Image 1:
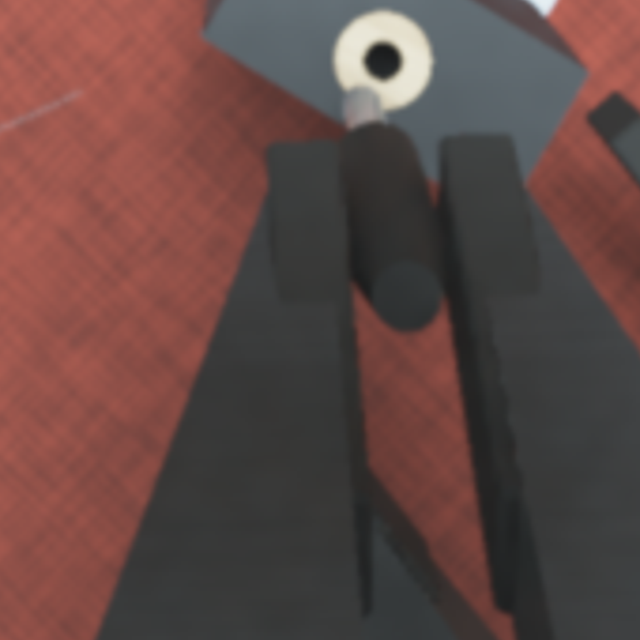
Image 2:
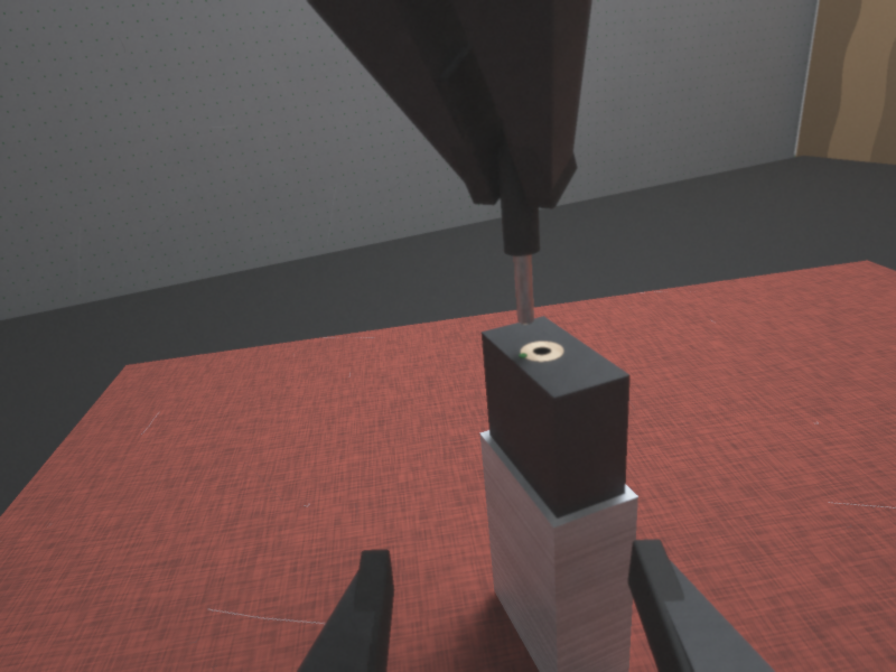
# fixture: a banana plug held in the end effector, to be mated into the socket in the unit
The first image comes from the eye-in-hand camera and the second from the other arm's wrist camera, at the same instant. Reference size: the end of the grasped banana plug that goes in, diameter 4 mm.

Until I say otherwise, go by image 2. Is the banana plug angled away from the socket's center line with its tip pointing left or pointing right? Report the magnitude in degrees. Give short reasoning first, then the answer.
Tip at (526,322)
30 mm back along its center line: (519,196)
If it were straight, that would be at (520,196)
The difference has a component of 1.3 px left
At about 4.68 px/mm, that's 1.3 / 4.68 = 0.3 mm
Its back end leans asin(0.3 / 30) = 1° that way, so its tip points right
So: right, 1°

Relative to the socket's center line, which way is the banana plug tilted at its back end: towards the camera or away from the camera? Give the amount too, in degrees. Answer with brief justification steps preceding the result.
Tip at (526,322)
30 mm back along its center line: (519,196)
If it were straight, that would be at (520,196)
The difference has a component of 0.7 px towards the camera
At about 1.01 px/mm, that's 0.7 / 1.01 = 0.7 mm
Its back end leans asin(0.7 / 30) = 1° that way, so its tip points away from the camera
So: towards, 1°

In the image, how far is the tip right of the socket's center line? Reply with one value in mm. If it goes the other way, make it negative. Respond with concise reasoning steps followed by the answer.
Tip at (526,322), socket at (542,351)
Gap along the axis ≈ 7.9 mm
Pushed straight in, it lands at (527,352)
Its miss has a component of 14.7 px left
Scale that way ≈ 4.15 px/mm
Offset = 14.7 / 4.15 = 3.5 mm
So: -3.5
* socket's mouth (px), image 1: (383,60)
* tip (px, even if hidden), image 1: (361,101)
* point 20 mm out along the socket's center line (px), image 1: (400,117)
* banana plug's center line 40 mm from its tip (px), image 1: (400,268)
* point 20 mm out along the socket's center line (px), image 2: (539,273)
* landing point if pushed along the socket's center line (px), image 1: (356,79)
